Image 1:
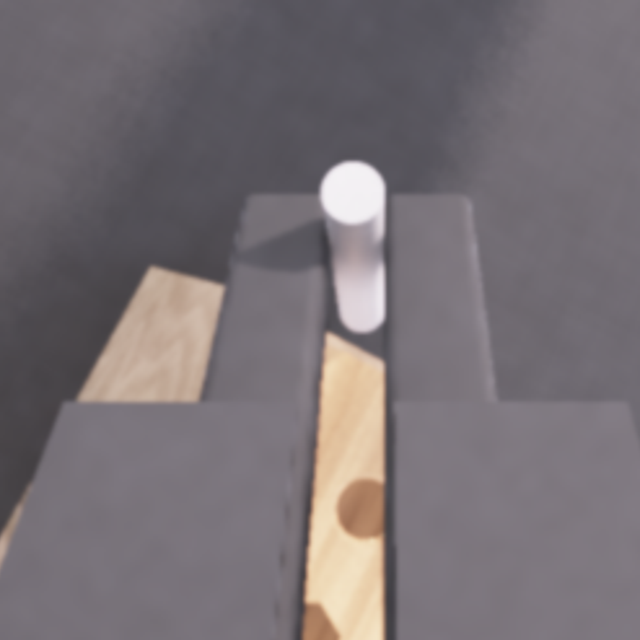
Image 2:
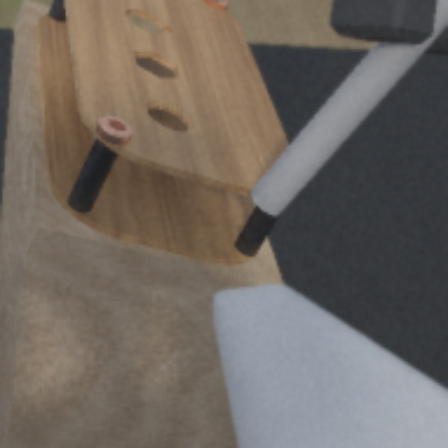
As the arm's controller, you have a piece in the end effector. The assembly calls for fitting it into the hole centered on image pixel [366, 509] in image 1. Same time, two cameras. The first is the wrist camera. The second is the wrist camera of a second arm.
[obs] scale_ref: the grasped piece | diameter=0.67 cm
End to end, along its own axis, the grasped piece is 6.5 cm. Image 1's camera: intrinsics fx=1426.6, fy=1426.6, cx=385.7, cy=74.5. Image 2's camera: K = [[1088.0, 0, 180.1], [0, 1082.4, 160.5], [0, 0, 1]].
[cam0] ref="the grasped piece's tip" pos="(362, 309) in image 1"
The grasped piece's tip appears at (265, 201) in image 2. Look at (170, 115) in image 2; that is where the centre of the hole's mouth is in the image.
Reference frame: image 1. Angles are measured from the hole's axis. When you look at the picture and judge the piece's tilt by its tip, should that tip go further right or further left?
The tip should go further left.

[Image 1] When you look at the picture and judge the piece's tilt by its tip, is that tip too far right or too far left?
The tip is too far right.

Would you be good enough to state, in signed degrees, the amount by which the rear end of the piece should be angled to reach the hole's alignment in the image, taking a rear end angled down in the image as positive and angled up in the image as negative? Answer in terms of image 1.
+8°

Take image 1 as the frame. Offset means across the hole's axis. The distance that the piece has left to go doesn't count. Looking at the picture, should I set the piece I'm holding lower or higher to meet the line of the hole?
lower
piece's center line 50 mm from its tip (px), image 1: (355, 226)
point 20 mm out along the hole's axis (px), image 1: (377, 521)
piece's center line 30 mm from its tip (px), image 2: (370, 82)
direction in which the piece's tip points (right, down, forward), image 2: [-0.54, 0.69, 0.49]
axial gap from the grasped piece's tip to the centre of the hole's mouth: 2.4 mm
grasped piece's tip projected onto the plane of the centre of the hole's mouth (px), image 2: (260, 211)
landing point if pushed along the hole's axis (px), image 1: (361, 310)
